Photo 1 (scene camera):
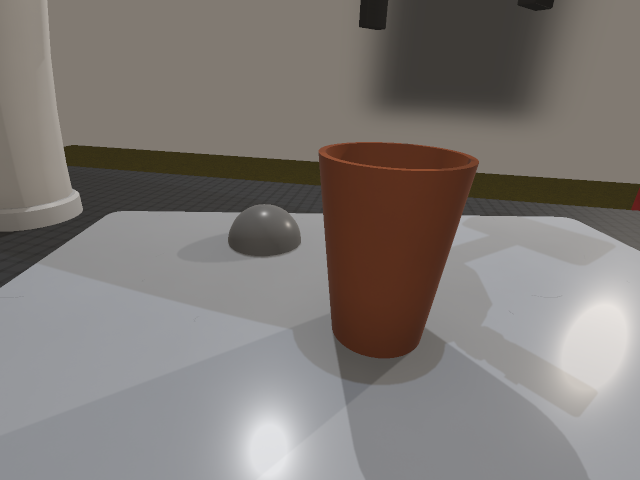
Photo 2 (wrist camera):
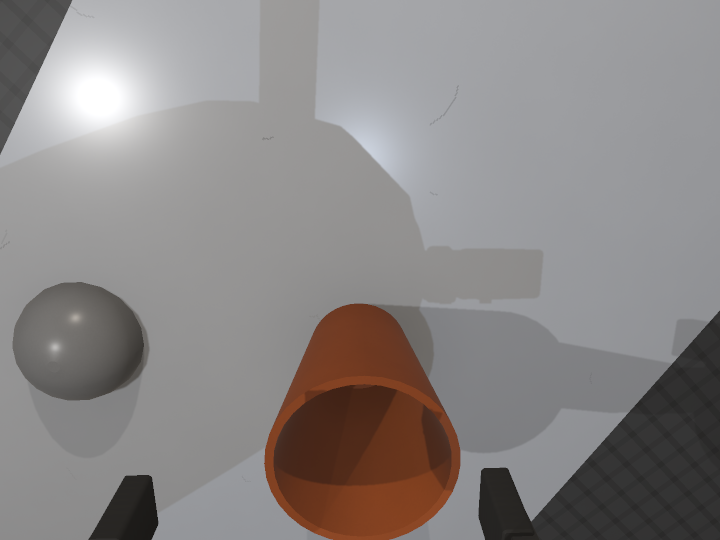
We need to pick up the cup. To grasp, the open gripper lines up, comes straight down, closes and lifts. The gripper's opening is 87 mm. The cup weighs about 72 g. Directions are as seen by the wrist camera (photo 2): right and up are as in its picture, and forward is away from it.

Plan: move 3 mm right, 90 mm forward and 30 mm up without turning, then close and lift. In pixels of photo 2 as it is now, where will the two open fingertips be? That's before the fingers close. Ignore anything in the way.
(236, 345) and (442, 342)

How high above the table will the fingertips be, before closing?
72 mm

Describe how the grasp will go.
It slips out as the fingers close.

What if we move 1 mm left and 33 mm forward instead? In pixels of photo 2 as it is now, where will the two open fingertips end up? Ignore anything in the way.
(189, 459) and (456, 454)

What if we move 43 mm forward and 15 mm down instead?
(199, 492) and (453, 487)

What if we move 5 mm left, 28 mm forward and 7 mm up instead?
(171, 442) and (445, 437)

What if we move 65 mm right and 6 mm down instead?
(396, 520) and (717, 513)
